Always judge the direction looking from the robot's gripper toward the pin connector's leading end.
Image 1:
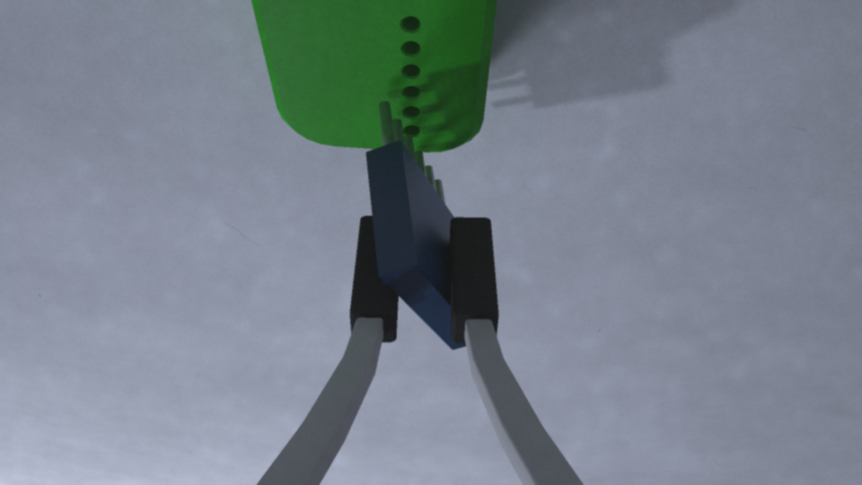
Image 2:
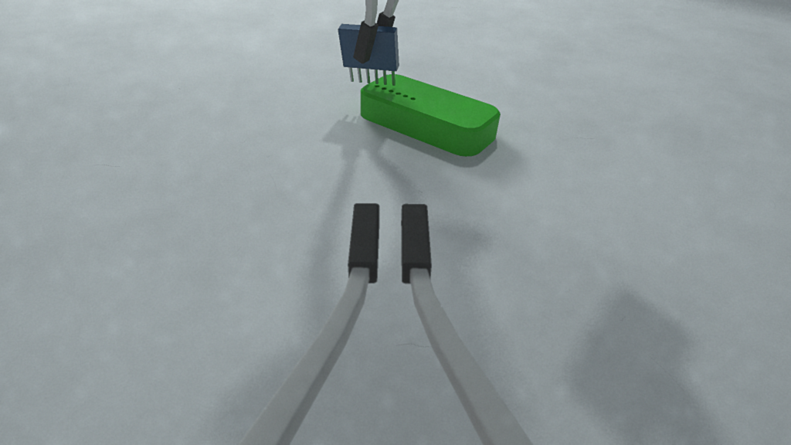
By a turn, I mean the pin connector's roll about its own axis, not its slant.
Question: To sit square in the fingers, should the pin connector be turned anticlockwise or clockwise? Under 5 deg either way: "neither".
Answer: Clockwise
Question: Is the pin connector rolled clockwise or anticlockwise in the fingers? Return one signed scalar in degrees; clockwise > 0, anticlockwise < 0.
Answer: -21.8
